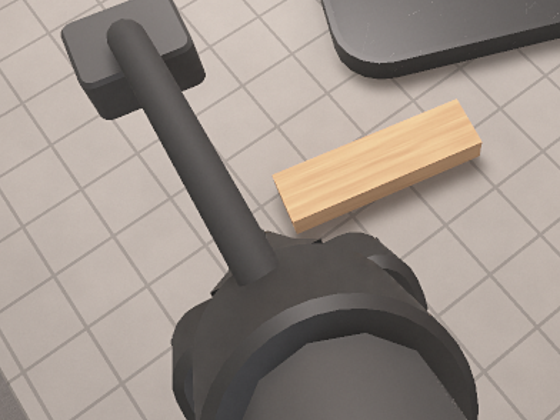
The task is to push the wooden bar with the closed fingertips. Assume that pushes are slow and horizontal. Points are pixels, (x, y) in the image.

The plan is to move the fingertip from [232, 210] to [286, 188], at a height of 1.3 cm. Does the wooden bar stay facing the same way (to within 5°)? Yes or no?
Yes
